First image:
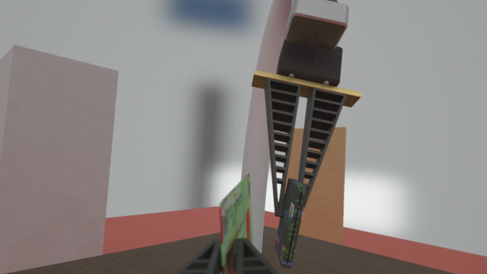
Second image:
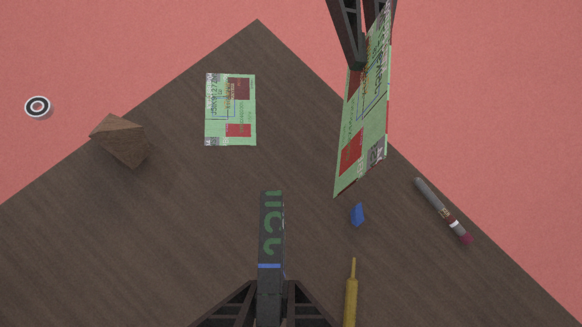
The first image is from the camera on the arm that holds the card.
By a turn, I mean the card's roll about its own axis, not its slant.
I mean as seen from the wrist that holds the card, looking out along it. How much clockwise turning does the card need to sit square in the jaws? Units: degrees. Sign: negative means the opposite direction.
0
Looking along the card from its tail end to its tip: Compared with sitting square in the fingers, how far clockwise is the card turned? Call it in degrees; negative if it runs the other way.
0
